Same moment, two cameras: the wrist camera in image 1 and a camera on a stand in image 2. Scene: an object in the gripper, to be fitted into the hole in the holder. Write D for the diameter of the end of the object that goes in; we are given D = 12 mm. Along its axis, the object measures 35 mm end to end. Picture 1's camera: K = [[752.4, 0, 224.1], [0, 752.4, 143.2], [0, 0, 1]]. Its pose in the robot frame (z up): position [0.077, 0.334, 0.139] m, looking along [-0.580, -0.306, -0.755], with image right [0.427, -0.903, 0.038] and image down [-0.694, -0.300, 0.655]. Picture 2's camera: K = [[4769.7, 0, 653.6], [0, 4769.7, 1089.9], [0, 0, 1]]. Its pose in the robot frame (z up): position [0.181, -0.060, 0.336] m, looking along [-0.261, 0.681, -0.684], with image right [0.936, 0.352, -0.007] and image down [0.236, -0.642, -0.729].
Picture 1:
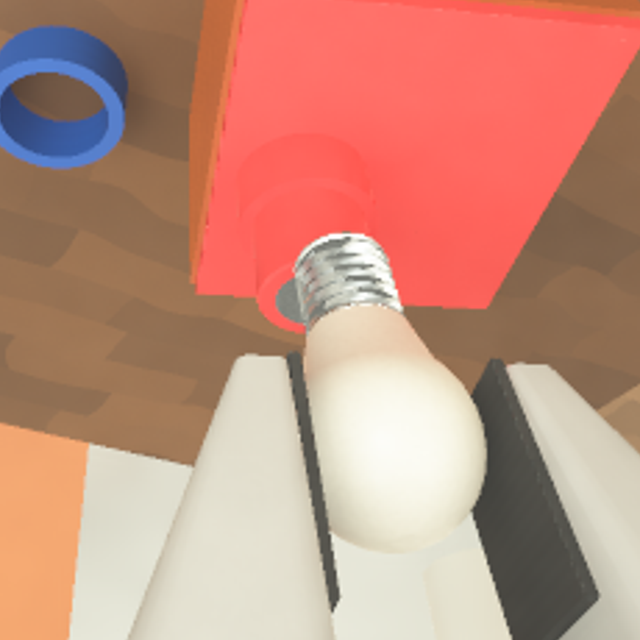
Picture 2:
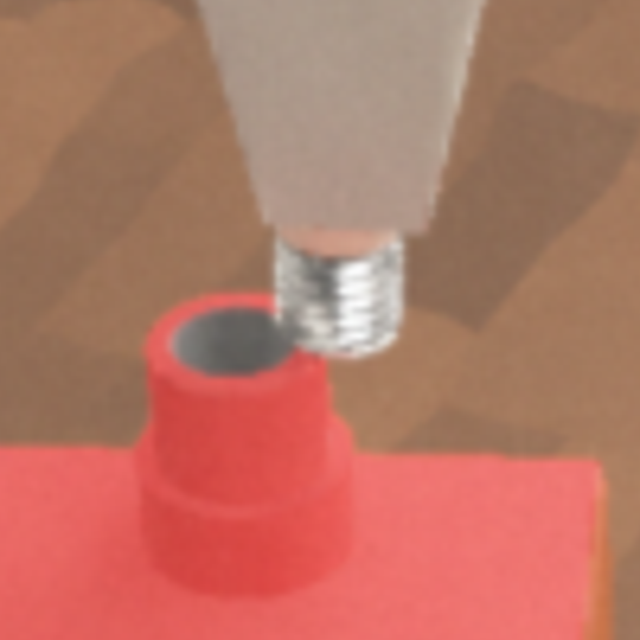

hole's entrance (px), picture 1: [320, 298]
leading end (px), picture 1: [339, 262]
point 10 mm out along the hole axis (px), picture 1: [330, 361]
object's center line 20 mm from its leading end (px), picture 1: [372, 400]
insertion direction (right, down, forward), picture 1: [-0.04, -0.65, 0.75]
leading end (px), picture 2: [338, 326]
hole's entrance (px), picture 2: [234, 341]
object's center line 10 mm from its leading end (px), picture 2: [339, 238]
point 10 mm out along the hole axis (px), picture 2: [227, 253]
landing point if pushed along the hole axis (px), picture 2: [339, 344]
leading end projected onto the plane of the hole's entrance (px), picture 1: [337, 250]
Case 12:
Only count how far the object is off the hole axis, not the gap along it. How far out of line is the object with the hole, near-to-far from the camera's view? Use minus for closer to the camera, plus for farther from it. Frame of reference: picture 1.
-9.5 mm
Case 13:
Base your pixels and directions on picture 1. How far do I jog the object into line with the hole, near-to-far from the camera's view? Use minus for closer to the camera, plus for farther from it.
+9.5 mm
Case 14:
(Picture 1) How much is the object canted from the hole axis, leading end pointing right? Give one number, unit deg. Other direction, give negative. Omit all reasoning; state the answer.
-1.6
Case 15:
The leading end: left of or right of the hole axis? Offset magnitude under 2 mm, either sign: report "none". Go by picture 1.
right
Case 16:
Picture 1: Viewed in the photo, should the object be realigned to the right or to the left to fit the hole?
Left
